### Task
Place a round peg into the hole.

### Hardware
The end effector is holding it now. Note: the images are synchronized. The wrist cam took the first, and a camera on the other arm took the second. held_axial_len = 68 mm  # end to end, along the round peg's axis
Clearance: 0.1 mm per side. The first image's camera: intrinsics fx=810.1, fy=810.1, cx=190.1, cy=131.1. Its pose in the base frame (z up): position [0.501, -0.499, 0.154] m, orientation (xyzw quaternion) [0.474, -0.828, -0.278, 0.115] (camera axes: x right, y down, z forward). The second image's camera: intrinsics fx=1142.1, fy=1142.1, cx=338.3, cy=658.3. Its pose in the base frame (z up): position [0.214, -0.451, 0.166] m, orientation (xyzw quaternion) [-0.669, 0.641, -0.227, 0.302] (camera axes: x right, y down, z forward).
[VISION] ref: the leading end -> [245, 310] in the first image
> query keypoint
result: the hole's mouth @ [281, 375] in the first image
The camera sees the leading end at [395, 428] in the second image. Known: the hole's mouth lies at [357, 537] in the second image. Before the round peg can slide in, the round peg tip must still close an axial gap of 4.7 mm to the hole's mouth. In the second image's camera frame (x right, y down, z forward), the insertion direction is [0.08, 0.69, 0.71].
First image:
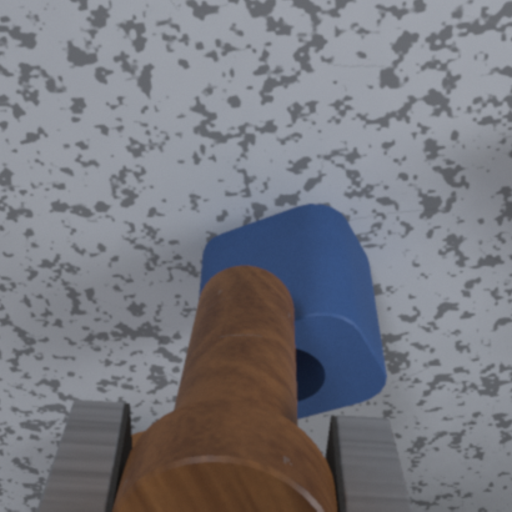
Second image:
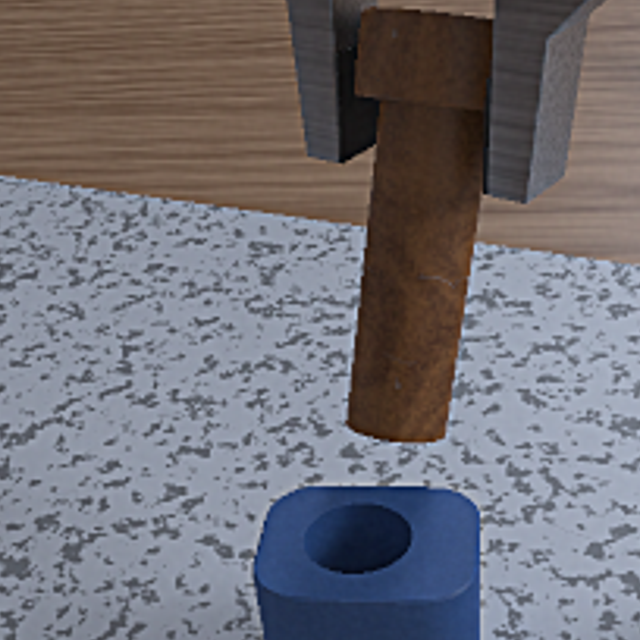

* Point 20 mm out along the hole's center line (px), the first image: [283, 456]
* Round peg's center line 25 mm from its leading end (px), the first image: [239, 374]
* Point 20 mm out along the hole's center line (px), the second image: [349, 444]
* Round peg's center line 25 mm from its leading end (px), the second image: [413, 292]
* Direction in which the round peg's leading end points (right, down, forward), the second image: [-0.10, 0.89, 0.45]
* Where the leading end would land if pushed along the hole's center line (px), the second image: [396, 449]
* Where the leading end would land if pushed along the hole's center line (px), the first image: [246, 292]
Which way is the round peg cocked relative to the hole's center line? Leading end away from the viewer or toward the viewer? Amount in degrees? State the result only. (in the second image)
18.7° toward
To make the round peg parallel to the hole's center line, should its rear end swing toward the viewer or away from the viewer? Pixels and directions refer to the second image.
Toward
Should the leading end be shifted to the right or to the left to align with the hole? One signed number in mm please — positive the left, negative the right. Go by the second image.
+8.4
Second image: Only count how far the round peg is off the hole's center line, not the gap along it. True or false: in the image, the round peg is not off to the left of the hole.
True
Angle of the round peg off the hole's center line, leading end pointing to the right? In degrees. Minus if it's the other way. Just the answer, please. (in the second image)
-10.8
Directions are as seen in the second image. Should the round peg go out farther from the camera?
No
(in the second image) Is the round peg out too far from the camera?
Yes
